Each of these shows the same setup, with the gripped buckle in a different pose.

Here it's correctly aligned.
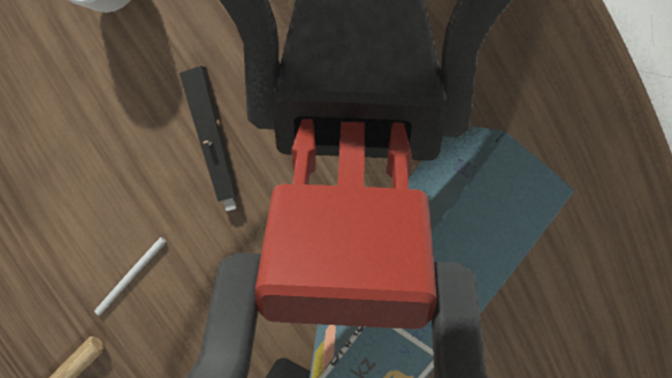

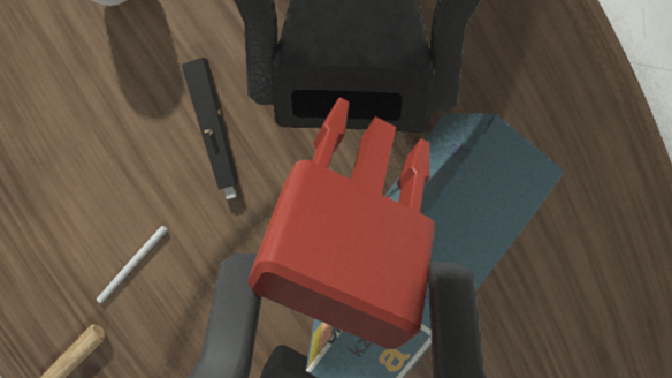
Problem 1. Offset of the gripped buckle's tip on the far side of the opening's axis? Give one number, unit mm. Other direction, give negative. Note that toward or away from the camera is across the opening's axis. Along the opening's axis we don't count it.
-1

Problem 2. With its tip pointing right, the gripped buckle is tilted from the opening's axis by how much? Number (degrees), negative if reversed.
9.5

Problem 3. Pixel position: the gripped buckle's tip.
[378, 130]

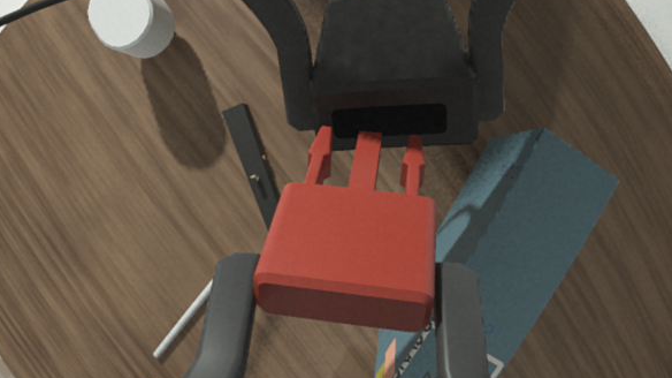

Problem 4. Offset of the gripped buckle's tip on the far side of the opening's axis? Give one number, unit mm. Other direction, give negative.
3

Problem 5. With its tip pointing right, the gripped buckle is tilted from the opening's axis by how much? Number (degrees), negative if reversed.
5.2

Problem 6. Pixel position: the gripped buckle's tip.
[370, 143]

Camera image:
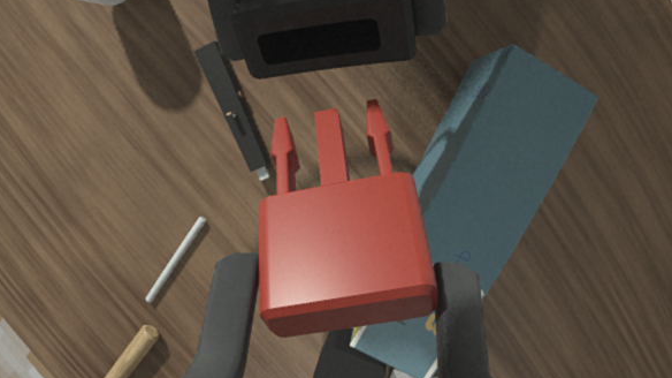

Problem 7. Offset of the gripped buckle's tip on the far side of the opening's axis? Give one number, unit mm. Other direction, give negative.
11

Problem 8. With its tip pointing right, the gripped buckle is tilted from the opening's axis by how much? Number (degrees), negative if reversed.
-7.5

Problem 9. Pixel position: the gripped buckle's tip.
[328, 119]

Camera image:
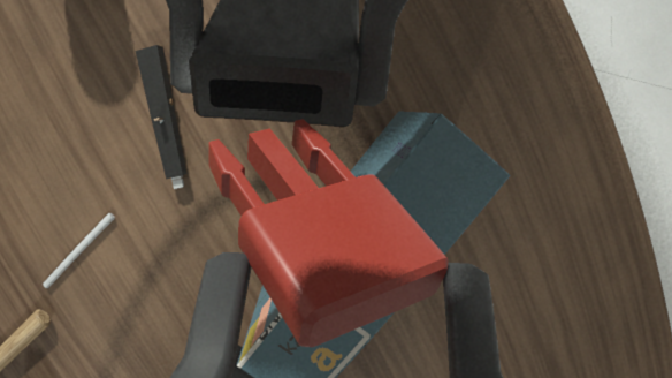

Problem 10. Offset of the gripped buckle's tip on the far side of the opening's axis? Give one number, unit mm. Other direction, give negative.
3

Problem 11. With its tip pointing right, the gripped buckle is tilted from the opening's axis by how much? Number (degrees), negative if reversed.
-33.0

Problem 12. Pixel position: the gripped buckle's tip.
[257, 142]

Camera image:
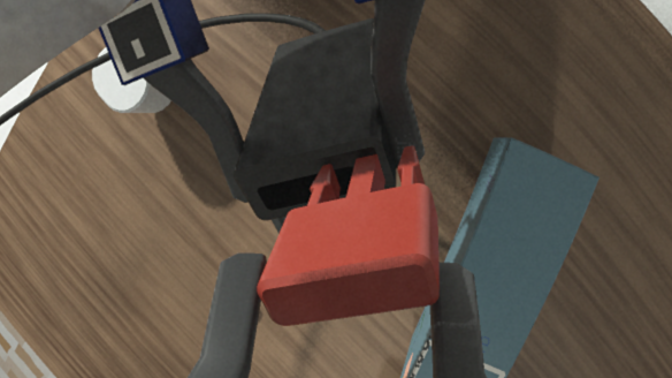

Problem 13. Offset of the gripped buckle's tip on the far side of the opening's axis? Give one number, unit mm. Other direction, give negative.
-8

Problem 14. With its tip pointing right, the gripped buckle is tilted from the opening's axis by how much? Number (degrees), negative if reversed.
5.2

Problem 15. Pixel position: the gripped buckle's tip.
[371, 168]

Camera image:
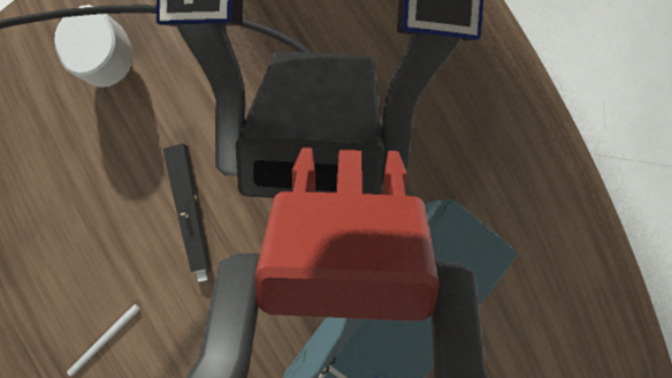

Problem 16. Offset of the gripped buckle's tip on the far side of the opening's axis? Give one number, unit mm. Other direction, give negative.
-9

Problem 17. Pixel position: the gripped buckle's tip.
[349, 162]
